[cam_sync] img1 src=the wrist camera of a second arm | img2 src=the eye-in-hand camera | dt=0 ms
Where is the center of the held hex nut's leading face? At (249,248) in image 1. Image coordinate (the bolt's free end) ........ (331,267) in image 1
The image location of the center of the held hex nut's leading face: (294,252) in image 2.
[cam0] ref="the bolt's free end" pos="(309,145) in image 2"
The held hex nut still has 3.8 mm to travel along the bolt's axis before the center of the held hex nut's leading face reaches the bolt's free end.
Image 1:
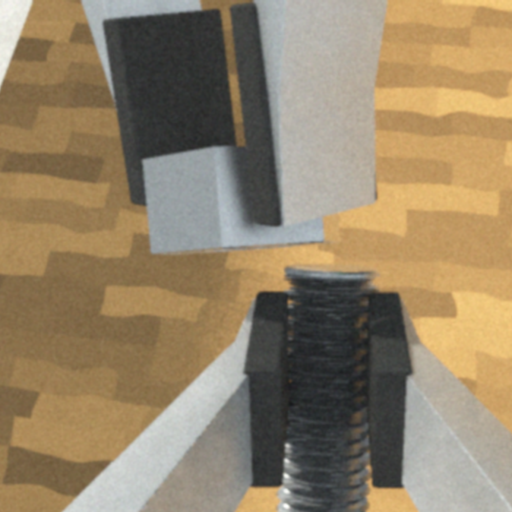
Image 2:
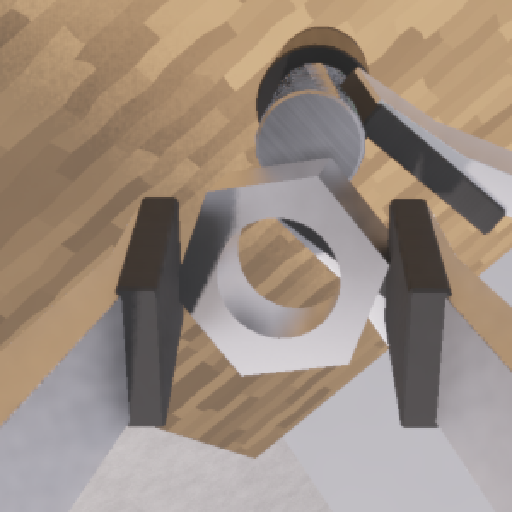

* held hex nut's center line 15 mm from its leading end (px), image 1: (242,167)
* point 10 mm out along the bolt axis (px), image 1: (333,216)
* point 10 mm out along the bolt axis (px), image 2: (308,153)
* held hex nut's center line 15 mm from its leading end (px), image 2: (280,275)
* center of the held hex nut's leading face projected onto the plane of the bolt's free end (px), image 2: (295,248)
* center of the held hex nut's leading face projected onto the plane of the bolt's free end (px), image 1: (248,268)
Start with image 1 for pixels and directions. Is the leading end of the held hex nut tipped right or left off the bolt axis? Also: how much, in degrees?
right, 5.9°
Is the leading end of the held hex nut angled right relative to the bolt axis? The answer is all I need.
yes
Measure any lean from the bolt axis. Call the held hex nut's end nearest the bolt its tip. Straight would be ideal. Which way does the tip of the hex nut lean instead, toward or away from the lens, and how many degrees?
Toward the lens, 4.2°
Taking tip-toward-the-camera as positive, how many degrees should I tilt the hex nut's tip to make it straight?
-4.2 degrees
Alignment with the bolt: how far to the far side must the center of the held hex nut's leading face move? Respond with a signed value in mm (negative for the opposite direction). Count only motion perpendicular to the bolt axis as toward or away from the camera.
+9.7
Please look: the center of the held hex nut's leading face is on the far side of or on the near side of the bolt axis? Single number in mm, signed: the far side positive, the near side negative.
-9.7
